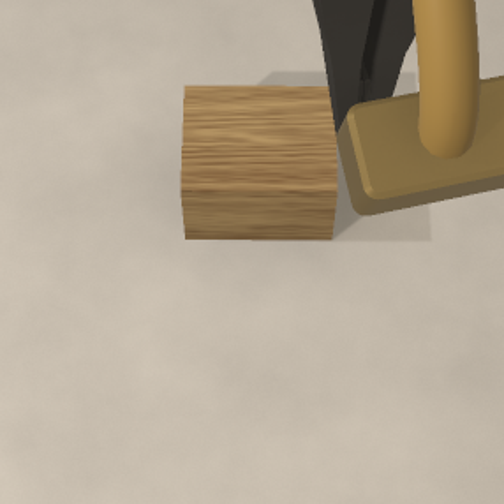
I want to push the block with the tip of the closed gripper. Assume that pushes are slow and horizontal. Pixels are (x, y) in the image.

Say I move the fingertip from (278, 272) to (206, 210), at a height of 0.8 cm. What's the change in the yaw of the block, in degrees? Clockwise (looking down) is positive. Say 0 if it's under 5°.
28
